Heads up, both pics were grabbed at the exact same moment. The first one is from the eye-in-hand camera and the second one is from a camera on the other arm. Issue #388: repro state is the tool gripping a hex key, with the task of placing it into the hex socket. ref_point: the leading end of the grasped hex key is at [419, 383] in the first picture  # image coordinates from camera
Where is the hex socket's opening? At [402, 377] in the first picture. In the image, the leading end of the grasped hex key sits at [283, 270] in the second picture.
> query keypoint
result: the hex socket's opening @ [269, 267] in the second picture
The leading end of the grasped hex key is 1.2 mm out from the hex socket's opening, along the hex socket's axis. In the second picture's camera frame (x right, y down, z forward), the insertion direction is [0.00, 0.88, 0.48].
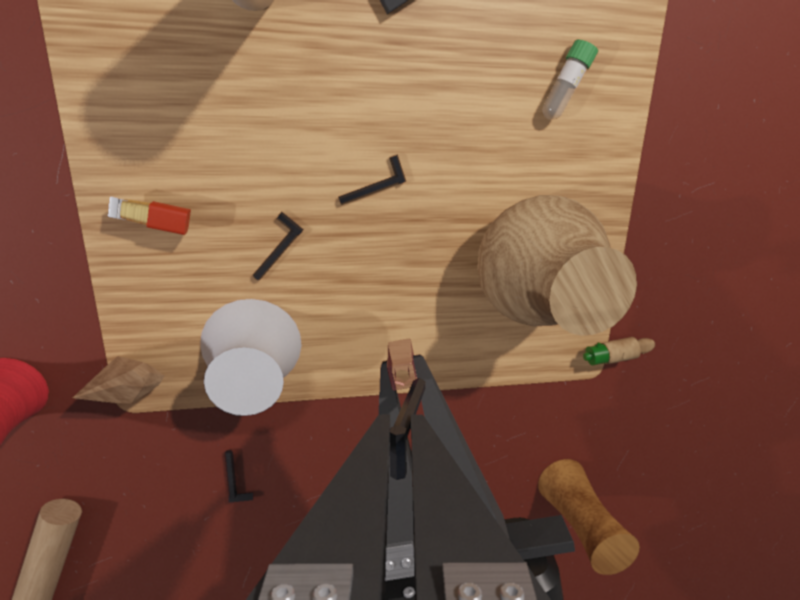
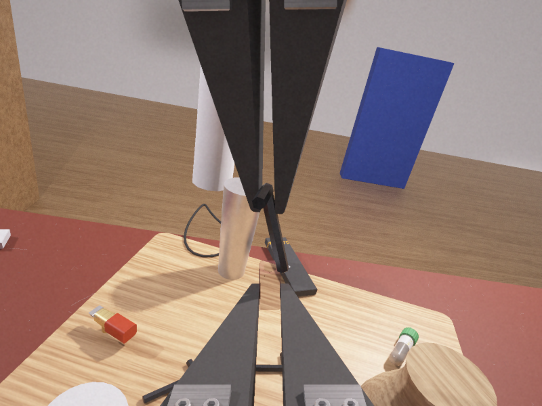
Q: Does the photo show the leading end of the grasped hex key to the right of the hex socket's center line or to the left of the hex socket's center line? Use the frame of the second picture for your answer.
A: right

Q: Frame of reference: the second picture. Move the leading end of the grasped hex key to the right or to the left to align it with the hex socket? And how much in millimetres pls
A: left, 6.8 mm

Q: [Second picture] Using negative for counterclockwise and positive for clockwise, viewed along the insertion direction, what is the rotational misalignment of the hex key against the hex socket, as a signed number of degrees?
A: +10°

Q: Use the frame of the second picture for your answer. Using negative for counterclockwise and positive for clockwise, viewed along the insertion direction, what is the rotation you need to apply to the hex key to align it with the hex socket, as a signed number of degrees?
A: -10°

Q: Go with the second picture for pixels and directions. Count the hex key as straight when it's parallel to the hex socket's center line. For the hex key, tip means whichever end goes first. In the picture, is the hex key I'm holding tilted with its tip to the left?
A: No

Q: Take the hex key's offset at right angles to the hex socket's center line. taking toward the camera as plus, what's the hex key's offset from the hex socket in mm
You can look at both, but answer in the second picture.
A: +3.9 mm

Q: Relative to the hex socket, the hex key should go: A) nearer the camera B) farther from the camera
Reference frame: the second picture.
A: B

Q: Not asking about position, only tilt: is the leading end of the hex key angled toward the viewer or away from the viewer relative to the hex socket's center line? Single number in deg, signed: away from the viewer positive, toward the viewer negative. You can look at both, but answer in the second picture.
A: -7

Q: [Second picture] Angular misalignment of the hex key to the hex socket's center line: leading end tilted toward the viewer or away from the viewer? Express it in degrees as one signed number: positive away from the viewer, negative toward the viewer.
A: -7

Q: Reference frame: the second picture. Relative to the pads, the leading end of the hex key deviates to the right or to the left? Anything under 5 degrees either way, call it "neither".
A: right
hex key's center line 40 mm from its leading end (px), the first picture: [399, 433]
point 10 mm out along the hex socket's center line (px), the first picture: [402, 389]
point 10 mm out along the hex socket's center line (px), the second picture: [269, 251]
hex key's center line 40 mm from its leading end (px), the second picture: [267, 196]
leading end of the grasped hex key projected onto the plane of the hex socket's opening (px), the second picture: [283, 272]
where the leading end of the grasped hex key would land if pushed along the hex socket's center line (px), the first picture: [419, 382]

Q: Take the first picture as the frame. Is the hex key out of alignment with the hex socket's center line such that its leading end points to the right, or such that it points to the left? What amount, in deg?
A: right, 12 degrees

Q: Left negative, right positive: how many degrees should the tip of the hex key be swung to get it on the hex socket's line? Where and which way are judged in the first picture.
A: -12°
